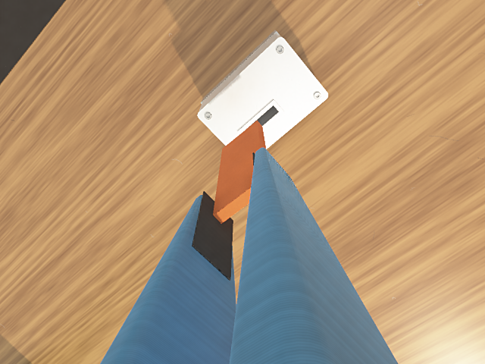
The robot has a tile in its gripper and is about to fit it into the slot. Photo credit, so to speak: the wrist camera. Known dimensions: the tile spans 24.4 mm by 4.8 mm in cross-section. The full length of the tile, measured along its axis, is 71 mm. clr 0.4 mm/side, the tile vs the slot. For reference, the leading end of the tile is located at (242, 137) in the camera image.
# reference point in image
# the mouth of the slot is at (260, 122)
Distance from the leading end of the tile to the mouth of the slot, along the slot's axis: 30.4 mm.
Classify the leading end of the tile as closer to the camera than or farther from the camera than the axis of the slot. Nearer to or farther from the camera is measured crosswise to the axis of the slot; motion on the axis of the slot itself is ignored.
Closer
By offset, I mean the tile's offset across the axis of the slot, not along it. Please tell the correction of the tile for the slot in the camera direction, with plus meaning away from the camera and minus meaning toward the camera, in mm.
+1.3 mm
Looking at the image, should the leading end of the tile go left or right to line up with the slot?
Right
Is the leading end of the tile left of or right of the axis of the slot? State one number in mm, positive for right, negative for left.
-11.1
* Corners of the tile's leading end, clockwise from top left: (222, 148), (257, 120), (262, 126), (228, 154)
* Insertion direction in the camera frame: [0.00, -0.43, 0.90]
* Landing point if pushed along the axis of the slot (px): (242, 121)
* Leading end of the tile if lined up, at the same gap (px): (263, 138)
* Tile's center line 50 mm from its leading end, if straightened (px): (242, 176)
